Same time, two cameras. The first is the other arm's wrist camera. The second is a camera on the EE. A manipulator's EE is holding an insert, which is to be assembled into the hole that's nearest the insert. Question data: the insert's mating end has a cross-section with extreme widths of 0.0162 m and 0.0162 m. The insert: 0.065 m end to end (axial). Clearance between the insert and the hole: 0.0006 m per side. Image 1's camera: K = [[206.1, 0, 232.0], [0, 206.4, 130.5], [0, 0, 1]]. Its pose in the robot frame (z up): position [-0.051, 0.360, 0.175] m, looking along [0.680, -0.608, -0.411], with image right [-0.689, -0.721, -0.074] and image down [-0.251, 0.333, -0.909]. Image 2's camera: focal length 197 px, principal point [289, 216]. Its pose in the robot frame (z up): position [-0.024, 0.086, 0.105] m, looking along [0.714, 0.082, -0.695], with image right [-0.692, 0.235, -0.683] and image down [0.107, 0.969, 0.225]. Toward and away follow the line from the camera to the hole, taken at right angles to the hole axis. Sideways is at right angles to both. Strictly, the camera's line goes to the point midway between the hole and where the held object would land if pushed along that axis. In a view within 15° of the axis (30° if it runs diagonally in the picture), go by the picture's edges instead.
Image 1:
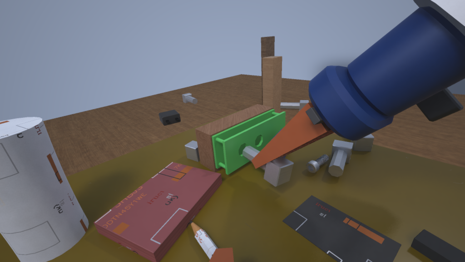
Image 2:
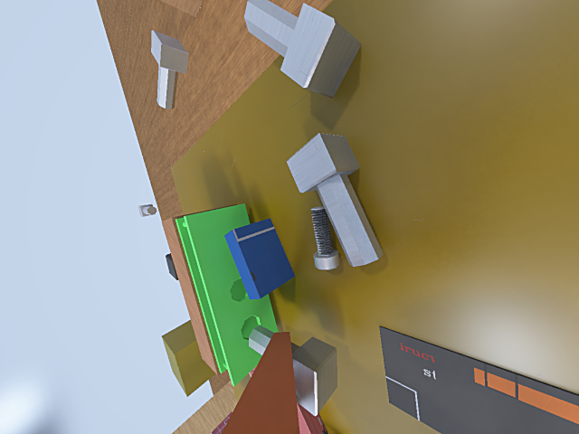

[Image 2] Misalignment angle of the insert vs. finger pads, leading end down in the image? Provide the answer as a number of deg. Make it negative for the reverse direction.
-4

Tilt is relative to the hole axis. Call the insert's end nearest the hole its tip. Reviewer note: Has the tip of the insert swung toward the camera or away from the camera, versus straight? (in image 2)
The tip has swung 7° toward the camera.

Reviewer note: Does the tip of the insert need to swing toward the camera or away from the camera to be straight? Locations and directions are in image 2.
The tip needs to swing 7° away from the camera.

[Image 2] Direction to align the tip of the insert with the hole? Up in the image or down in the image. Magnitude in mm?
Up, 3.8 mm

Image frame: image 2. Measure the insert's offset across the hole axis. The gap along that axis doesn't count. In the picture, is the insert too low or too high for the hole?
It's too low in the picture.
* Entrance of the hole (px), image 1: [243, 149]
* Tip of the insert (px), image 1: [247, 151]
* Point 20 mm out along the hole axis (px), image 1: [254, 154]
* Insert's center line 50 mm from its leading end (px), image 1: [275, 168]
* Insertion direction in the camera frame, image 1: [-0.69, -0.25, 0.68]
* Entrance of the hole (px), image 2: [251, 327]
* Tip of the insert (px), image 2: [257, 336]
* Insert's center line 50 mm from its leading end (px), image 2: [307, 367]
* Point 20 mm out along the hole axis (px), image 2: [265, 335]
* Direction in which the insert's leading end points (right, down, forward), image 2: [-0.75, 0.01, 0.66]
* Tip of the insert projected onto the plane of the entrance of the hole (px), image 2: [249, 332]
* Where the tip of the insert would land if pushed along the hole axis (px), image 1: [241, 149]
